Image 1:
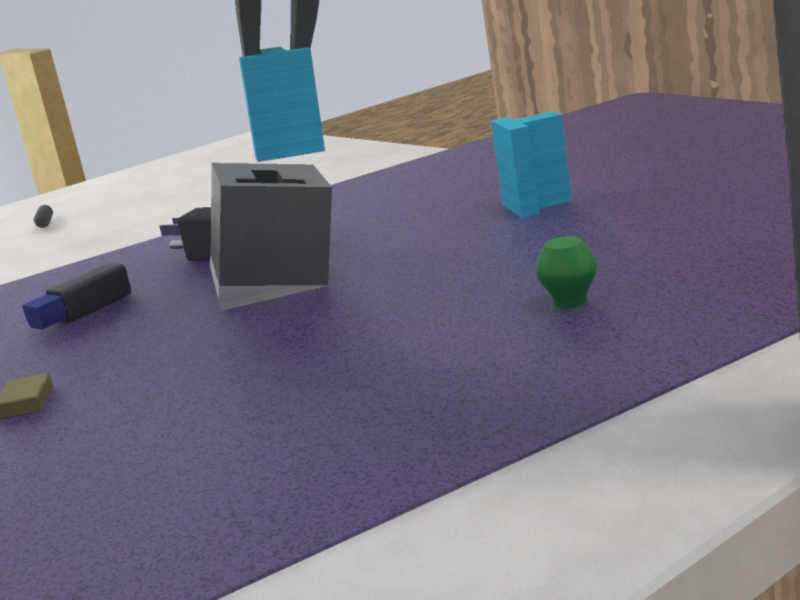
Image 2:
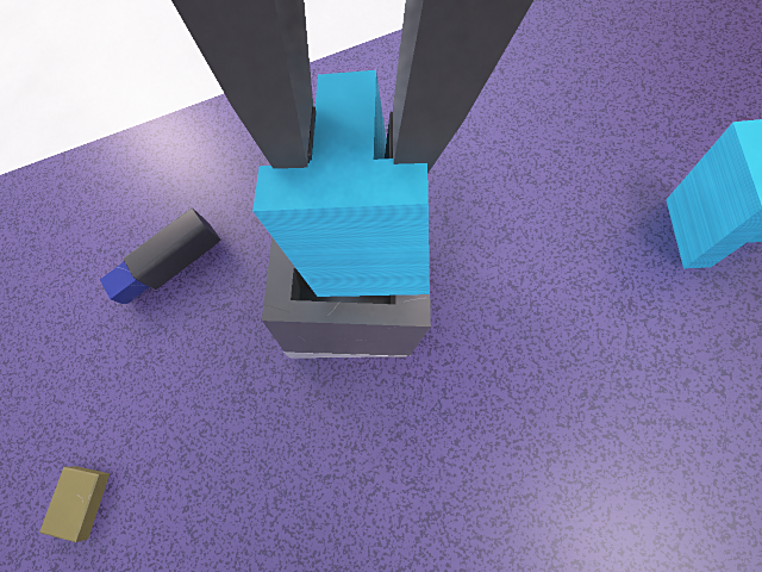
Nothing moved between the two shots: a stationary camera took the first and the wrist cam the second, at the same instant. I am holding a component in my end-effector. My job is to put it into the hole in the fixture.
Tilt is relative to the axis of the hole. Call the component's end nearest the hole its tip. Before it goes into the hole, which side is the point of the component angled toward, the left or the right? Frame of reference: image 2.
It's angled toward the right.
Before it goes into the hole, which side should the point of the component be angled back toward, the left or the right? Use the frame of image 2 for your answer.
It should be angled back toward the left.
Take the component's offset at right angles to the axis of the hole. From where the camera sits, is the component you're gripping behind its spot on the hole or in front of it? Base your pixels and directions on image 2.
In front
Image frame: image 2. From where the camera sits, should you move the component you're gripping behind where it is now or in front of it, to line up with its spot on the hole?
Behind
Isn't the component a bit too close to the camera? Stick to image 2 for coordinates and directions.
Yes
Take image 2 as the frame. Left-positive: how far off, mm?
-8.7 mm
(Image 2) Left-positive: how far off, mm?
-8.7 mm
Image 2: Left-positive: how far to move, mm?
8.7 mm
